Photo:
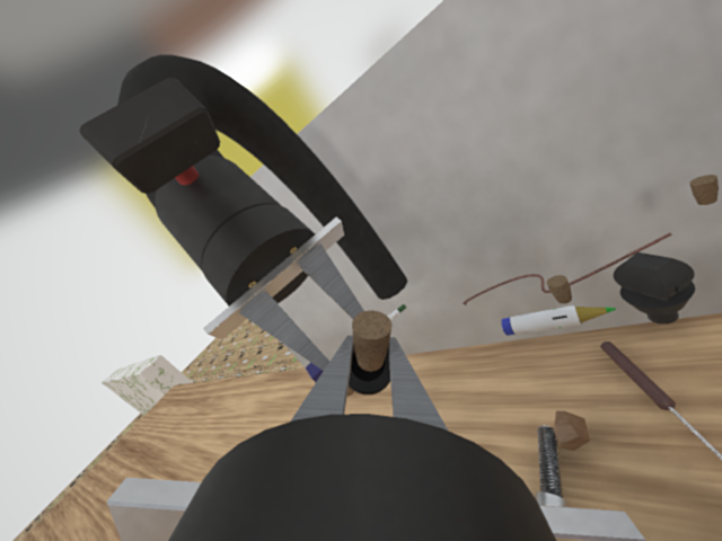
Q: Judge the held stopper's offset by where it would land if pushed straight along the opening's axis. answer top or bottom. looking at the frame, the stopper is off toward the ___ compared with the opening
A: top
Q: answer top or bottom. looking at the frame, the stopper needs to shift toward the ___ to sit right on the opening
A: bottom
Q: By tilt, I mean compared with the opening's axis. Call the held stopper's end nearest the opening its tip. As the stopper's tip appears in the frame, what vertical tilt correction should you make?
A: Tip tilted up
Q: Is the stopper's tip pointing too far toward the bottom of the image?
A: Yes
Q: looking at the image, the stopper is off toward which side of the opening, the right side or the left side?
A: the right side
